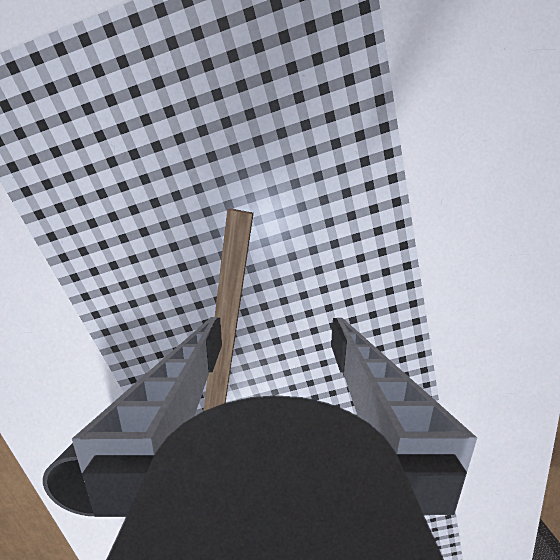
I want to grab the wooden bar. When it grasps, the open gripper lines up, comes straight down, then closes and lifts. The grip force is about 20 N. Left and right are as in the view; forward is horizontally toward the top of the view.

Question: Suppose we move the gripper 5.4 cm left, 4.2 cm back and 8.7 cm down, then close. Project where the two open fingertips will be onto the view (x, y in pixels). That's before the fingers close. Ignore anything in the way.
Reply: (183, 326) and (252, 326)

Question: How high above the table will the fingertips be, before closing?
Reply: 0.9 cm

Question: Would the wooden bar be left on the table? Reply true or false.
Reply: false
